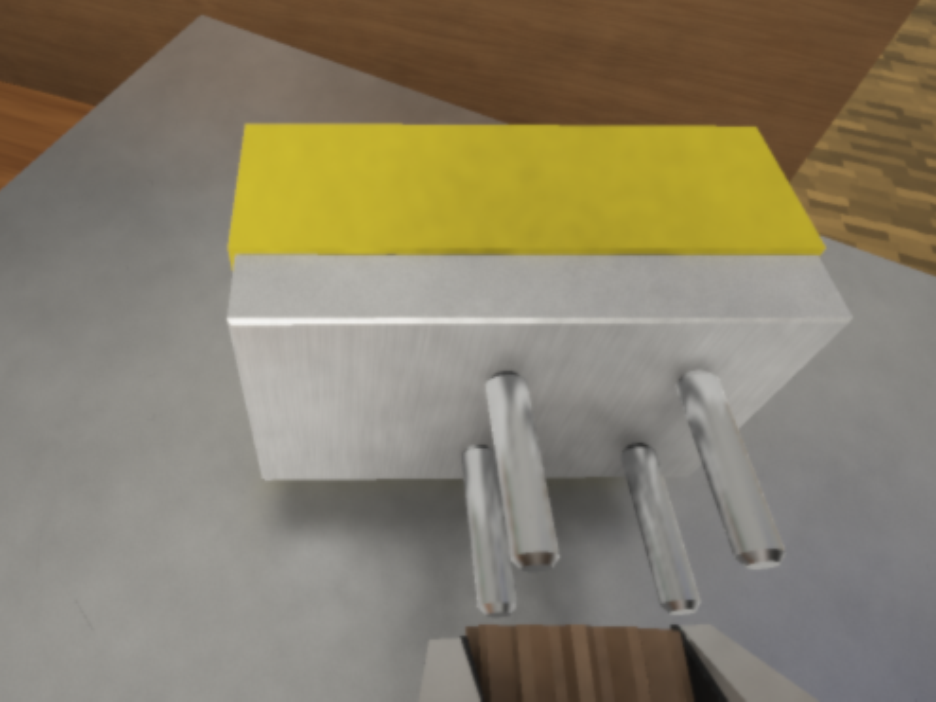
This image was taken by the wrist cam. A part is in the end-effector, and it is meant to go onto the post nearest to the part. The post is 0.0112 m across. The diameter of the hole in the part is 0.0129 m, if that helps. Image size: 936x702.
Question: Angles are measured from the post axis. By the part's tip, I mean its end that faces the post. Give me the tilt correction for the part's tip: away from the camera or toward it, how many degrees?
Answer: Away from the camera, 6°
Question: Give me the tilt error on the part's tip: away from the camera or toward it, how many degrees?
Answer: Toward the camera, 6°
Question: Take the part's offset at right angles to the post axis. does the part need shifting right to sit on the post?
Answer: no
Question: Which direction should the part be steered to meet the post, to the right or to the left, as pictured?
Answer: It should be steered to the left.
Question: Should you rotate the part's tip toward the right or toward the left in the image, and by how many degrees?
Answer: Toward the left, 4°
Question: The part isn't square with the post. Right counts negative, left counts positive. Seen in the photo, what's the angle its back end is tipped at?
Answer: 4°
